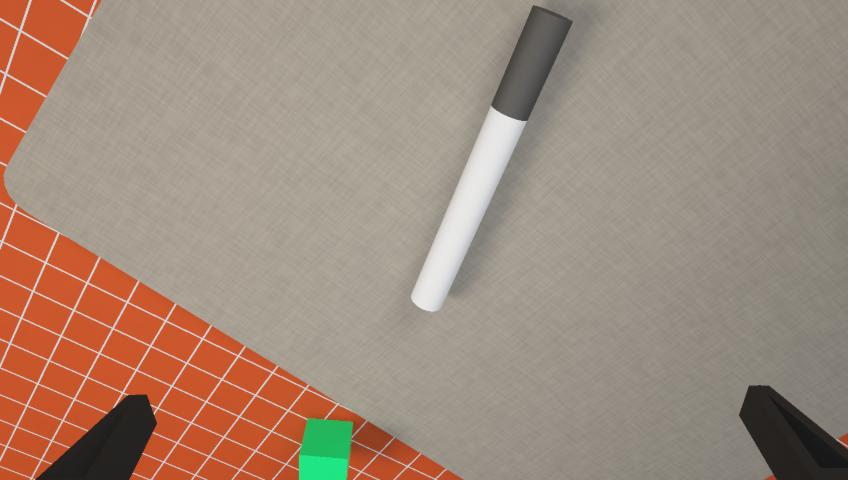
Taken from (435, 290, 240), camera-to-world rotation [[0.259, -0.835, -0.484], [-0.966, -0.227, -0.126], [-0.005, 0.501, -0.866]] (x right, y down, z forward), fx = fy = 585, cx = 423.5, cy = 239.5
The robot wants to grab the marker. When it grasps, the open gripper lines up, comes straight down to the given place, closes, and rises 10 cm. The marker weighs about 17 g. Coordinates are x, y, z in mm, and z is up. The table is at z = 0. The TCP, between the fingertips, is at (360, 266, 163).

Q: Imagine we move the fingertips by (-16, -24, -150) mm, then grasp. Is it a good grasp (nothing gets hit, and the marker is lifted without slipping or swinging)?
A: No.

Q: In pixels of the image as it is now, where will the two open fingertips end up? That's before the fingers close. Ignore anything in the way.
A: (354, 179) and (608, 174)

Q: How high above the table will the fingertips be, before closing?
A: 13 mm

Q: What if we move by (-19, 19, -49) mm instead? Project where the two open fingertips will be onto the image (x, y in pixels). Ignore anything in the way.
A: (151, 309) and (554, 302)

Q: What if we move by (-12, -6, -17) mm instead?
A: (210, 395) and (704, 388)

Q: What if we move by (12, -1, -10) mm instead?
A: (179, 323) and (755, 313)
